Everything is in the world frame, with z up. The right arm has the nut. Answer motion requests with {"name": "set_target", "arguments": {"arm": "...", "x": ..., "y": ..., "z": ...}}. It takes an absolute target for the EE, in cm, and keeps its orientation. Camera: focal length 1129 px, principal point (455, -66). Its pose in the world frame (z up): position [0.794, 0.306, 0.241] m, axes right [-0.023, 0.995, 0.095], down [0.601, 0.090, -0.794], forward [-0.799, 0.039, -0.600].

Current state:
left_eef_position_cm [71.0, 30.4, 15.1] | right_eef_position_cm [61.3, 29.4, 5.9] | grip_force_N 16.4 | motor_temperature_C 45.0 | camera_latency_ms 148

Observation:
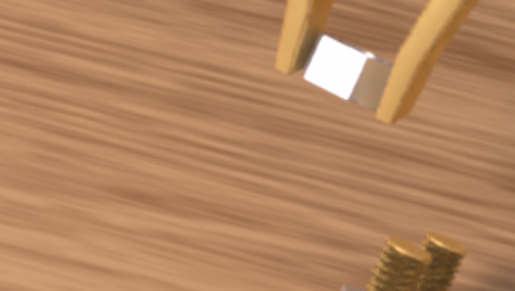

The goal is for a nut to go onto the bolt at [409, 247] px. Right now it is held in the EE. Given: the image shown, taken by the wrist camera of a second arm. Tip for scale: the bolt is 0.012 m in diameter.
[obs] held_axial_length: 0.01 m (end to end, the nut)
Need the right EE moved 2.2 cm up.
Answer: {"name": "set_target", "arguments": {"arm": "right", "x": 61.3, "y": 29.4, "z": 8.1}}
